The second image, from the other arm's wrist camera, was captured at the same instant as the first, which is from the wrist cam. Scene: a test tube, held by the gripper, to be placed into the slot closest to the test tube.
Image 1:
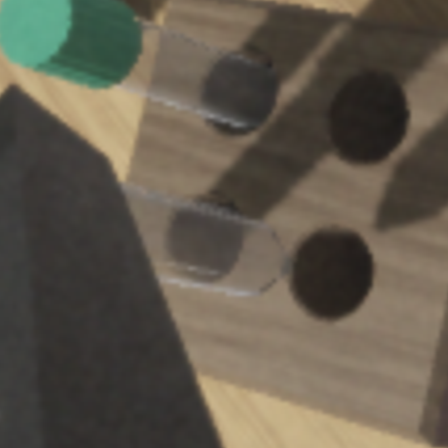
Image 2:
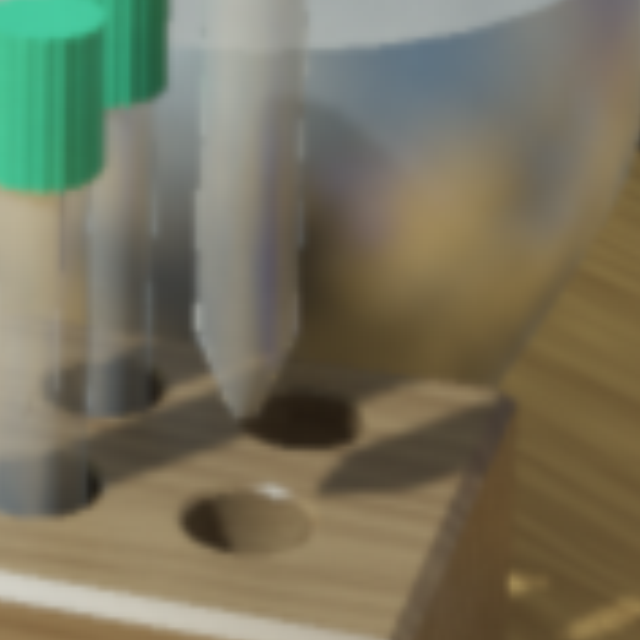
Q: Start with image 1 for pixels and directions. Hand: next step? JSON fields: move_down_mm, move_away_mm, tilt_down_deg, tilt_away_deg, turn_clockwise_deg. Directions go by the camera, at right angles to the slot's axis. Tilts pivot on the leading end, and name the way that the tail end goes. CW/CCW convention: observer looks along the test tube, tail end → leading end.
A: {"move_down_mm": -0.6, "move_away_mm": -0.5, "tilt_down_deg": 0, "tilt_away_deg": 0, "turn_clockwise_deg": 0}
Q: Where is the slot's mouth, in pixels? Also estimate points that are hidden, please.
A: (330, 271)
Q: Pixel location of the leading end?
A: (284, 265)
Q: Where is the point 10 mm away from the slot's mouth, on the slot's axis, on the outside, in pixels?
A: (292, 262)
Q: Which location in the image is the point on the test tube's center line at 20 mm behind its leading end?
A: (197, 247)
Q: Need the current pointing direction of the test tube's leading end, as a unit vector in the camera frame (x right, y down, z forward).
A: [0.56, 0.23, 0.79]
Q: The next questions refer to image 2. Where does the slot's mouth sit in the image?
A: (248, 518)
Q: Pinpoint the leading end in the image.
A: (244, 412)
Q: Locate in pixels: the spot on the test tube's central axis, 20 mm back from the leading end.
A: (249, 208)
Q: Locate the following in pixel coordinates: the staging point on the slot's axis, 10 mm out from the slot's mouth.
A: (250, 419)
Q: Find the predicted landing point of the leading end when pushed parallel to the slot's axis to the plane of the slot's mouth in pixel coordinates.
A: (241, 521)
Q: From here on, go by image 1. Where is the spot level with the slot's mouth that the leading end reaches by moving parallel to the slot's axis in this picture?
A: (326, 275)
